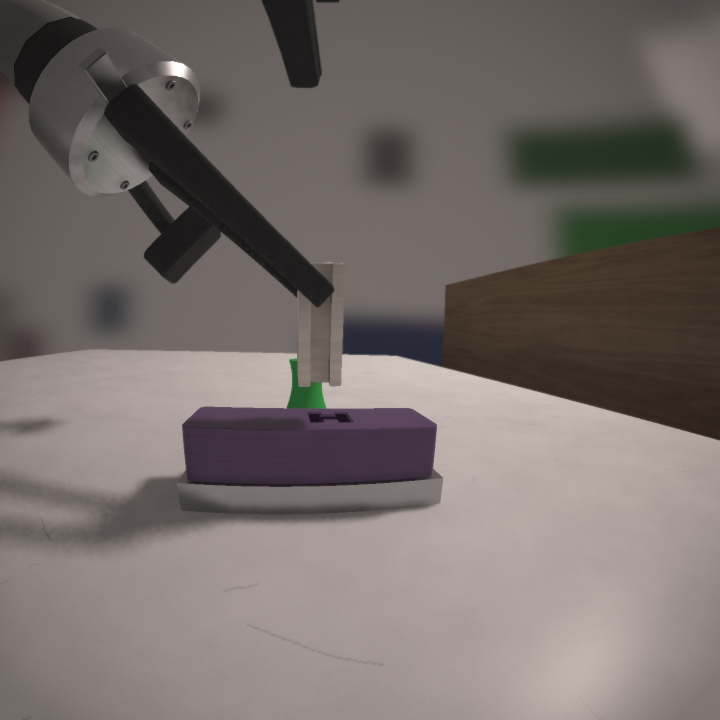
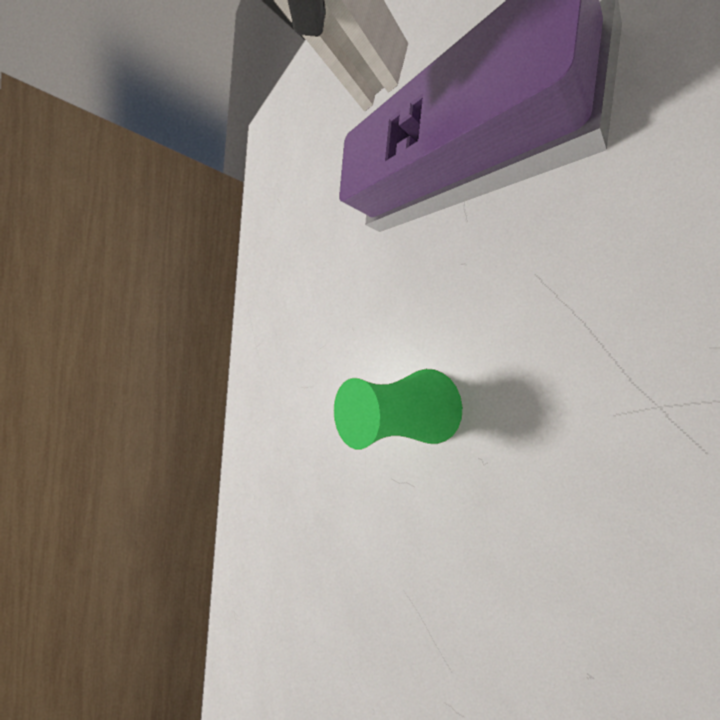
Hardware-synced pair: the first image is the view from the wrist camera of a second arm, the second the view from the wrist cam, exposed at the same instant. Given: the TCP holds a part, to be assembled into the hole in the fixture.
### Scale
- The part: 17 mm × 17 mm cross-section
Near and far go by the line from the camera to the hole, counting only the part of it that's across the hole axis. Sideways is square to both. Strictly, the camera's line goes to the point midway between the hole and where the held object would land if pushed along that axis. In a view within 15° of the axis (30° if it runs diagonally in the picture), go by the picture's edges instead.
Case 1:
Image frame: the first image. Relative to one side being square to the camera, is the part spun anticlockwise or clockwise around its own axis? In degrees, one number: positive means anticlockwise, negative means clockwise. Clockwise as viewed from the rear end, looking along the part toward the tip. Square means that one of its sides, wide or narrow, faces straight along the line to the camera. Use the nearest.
5

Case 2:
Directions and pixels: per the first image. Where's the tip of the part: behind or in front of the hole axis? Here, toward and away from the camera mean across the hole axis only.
in front

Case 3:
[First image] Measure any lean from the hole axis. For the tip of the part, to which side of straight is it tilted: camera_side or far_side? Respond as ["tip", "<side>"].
["tip", "far_side"]

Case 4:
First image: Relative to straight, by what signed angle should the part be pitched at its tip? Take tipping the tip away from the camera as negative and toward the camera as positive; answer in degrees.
+12°
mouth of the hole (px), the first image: [329, 416]
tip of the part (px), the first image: [318, 379]
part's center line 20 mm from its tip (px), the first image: [318, 333]
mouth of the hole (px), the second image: [403, 129]
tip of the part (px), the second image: [386, 80]
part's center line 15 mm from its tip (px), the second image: [358, 39]
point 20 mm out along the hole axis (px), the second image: [369, 98]
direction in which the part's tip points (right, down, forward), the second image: [0.69, 0.24, 0.68]
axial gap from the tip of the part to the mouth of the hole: 17 mm
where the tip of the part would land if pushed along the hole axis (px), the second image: [414, 109]
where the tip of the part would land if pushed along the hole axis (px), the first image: [317, 419]

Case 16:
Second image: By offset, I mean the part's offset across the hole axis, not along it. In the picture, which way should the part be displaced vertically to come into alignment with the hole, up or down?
Down

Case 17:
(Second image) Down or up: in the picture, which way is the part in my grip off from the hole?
up
